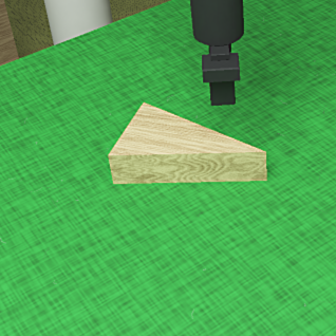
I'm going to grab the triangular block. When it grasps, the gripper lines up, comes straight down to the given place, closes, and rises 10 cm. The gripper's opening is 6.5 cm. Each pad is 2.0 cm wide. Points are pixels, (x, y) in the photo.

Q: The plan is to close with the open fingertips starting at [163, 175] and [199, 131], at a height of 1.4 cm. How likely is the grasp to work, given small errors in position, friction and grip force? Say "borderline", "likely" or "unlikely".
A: likely
